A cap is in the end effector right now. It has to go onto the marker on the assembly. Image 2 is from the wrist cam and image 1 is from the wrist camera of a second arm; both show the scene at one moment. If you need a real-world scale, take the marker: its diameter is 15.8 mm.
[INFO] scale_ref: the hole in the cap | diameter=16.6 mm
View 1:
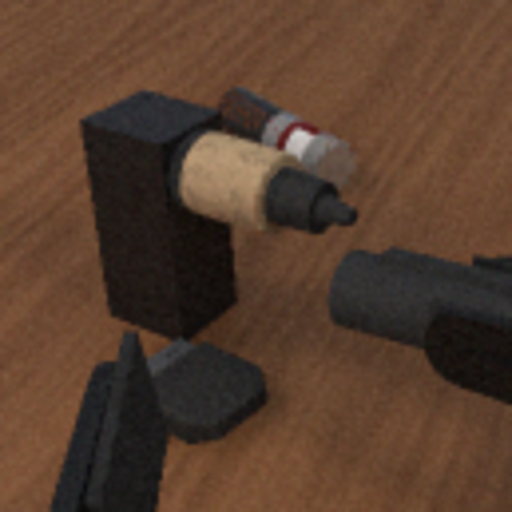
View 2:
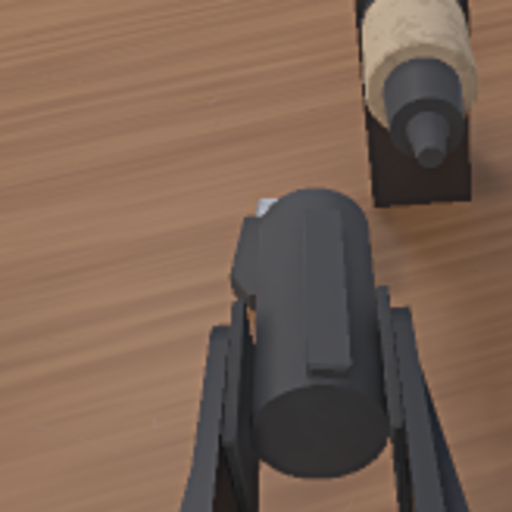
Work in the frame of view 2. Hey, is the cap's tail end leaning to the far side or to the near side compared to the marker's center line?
Near side
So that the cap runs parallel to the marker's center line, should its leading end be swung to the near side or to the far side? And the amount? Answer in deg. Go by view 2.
3 degrees to the near side
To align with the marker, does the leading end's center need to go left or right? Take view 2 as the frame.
Right
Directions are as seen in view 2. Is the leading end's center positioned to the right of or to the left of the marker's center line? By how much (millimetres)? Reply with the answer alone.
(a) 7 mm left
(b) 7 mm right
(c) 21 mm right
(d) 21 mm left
d
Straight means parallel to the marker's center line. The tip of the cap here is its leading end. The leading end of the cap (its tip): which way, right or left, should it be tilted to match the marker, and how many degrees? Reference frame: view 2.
Right, 2°
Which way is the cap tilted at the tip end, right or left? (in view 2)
Left
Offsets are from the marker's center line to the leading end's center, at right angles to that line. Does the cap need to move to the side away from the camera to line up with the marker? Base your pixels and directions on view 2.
No
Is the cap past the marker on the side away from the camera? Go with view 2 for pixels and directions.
Yes
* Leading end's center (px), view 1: [348, 287]
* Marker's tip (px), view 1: [353, 217]
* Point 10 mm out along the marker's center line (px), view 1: [386, 228]
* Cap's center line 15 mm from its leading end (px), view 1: [403, 301]
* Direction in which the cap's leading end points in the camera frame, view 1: [-0.88, -0.20, 0.42]
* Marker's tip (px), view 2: [431, 157]
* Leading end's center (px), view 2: [314, 231]
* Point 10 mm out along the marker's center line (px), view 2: [435, 190]
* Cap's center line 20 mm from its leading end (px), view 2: [316, 307]
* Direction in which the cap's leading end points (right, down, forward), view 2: [-0.07, -0.58, 0.81]
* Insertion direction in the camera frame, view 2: [-0.03, -0.63, 0.78]
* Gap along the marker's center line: 13 mm
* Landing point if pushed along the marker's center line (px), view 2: [315, 187]
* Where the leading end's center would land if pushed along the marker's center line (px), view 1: [305, 272]
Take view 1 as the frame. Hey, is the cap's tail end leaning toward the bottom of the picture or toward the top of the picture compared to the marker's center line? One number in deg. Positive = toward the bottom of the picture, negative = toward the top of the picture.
-4
